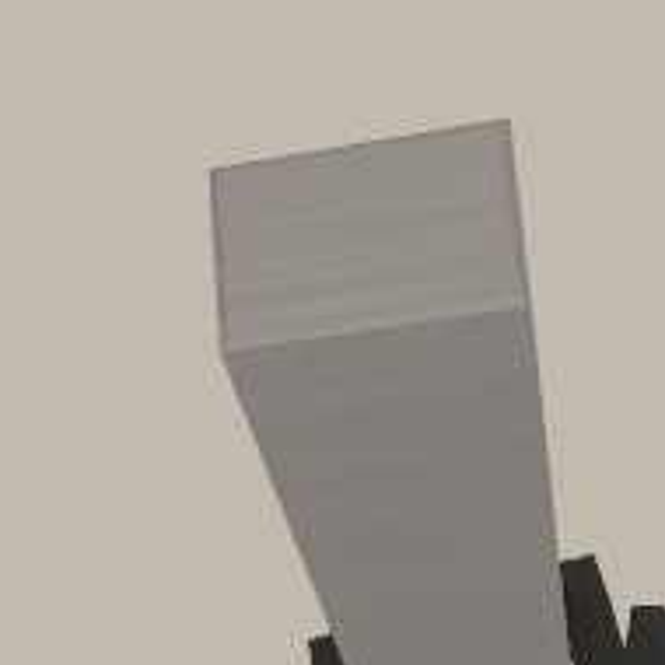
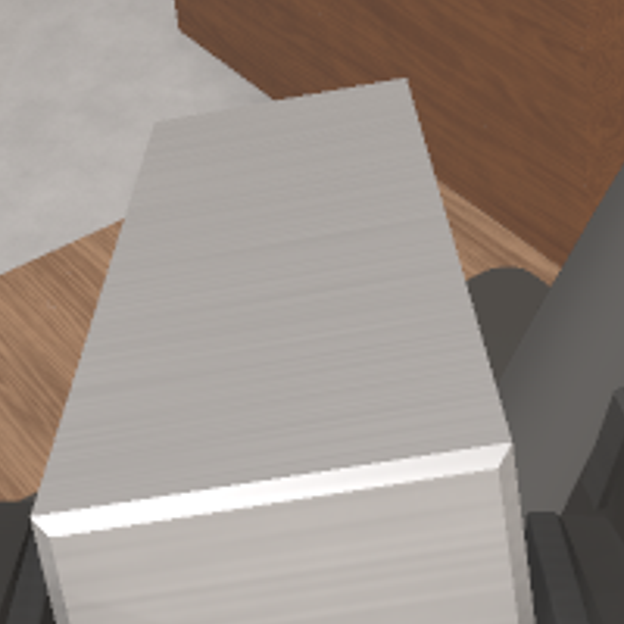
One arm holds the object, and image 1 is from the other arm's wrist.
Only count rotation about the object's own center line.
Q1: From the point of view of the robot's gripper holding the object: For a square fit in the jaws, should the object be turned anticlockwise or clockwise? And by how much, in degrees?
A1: 11.2° clockwise

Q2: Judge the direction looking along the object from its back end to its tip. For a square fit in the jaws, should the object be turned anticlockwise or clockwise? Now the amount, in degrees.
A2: 11.2° clockwise

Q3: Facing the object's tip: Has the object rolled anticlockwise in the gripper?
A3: no

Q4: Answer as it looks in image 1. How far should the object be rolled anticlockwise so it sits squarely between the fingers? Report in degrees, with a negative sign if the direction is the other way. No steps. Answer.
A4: +11.2
